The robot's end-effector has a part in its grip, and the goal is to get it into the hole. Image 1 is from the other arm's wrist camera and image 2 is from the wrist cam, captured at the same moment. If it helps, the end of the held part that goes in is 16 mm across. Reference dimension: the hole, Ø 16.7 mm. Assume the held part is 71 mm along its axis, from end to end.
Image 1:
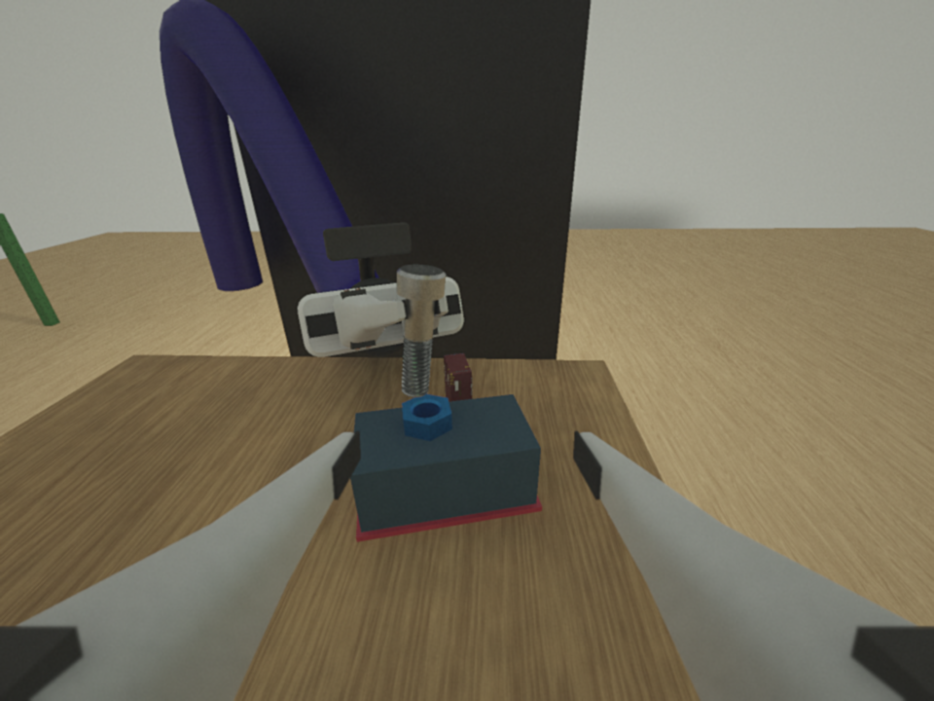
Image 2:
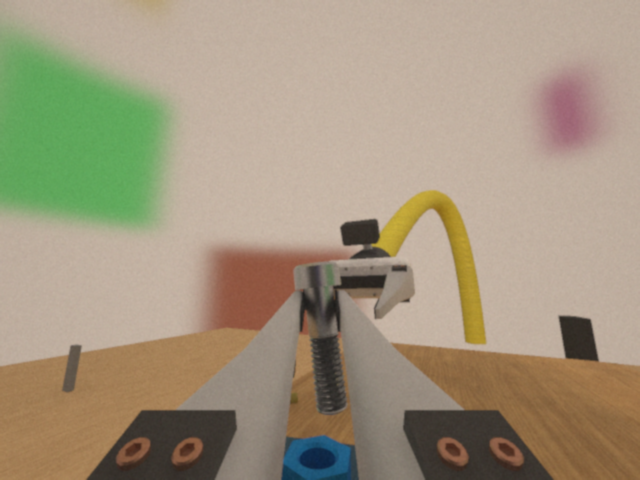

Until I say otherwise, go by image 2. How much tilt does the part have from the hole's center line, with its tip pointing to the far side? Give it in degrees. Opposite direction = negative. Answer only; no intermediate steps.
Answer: 0
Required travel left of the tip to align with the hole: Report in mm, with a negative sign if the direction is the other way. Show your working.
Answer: Tip at (332, 407), hole at (317, 454)
Gap along the axis ≈ 17.6 mm
Pushed straight in, it lands at (332, 448)
Its miss has a component of 14.6 px right
Scale that way ≈ 2.12 px/mm
Offset = 14.6 / 2.12 = 6.9 mm
Final answer: 6.9
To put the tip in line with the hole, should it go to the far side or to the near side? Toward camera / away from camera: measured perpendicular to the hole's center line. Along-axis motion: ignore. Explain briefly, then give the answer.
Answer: Image 2: tip at (332, 407), hole at (317, 454)
Image 1: tip at (415, 390), hole at (426, 408)
Let g be the gap along the axis, d the offset away from image 2's camera, and s the offset to the right in image 2
s ≈ 6.9 mm
In image 2 it looks 17.7 mm out along the axis: 0.87 g + 0.49 d - 0.01 s = 17.7
In image 1 it looks 10.7 mm out along the axis: 0.82 g - 0.56 d - 0.13 s = 10.7
Solving: g = 17.6 mm, d = 5.0 mm
Final answer: Near side
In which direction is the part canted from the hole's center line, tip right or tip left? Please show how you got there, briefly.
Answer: Tip at (332, 407)
50 mm back along its center line: (320, 304)
If it were straight, that would be at (332, 303)
The difference has a component of 11.8 px left
At about 1.88 px/mm, that's 11.8 / 1.88 = 6.3 mm
Its back end leans asin(6.3 / 50) = 7° that way, so its tip points right
Final answer: Right
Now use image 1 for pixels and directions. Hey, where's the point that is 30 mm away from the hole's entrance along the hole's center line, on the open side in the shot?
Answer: (422, 365)
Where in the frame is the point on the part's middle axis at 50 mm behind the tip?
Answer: (419, 309)
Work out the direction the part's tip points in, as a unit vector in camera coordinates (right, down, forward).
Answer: [-0.10, 0.90, 0.42]
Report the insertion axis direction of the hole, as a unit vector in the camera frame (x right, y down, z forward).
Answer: [0.02, 0.89, 0.46]
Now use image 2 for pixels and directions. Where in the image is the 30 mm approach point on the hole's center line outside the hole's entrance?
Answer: (318, 383)
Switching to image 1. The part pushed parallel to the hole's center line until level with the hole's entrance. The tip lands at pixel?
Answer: (417, 415)
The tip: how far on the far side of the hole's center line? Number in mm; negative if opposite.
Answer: -6.4
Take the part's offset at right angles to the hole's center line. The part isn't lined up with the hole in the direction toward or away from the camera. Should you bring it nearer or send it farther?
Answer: Farther
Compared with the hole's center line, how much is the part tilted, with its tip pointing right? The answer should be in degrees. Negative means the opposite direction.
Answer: -7
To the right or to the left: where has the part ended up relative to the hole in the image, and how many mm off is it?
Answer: To the left, 5.7 mm
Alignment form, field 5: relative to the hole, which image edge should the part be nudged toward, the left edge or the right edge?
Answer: Right edge
